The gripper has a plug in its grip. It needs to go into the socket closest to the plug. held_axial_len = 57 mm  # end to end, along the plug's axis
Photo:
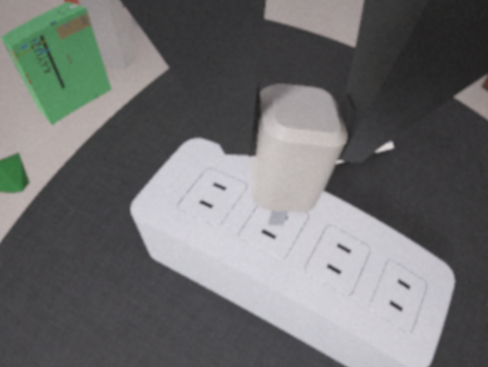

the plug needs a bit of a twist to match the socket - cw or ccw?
cw

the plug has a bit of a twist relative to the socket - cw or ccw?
ccw

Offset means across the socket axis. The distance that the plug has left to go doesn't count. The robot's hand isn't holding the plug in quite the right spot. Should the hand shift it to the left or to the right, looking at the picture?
It should shift it to the right.

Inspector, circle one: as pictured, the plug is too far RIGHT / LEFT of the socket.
Left

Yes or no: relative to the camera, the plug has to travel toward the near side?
No

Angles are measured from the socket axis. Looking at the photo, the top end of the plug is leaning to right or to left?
right
